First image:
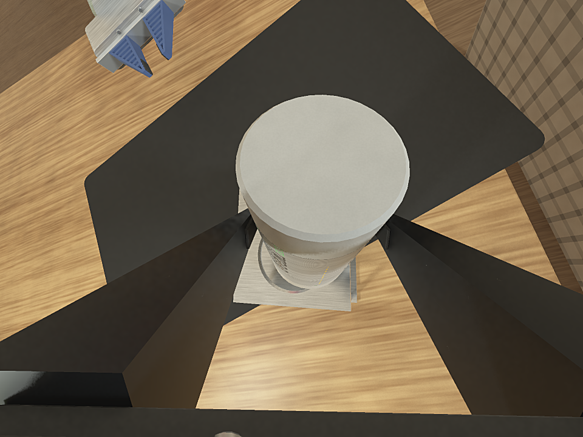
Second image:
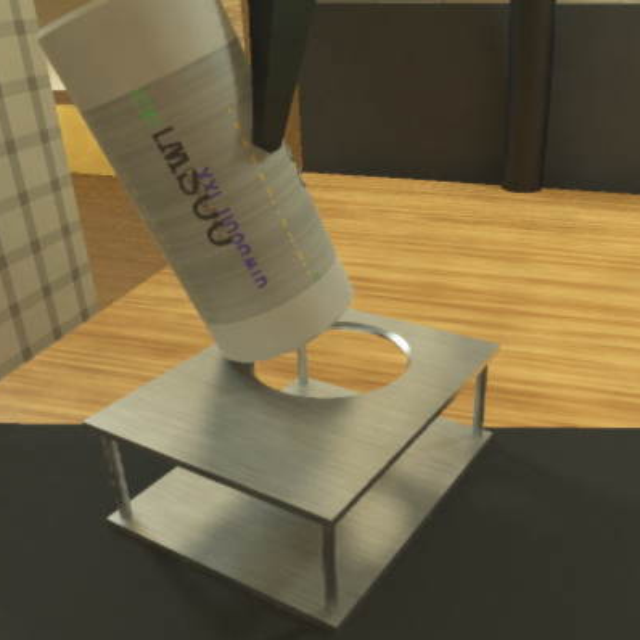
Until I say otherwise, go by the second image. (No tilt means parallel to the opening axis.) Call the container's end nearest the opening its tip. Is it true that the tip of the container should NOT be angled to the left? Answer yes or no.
no
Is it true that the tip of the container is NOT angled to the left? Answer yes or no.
yes
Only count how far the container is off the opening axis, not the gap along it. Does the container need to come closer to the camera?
Yes.
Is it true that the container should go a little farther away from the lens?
No
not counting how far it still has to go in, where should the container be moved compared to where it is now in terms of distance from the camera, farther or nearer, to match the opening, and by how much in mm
nearer, 10 mm
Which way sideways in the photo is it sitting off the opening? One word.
left
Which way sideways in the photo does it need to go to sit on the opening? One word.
right
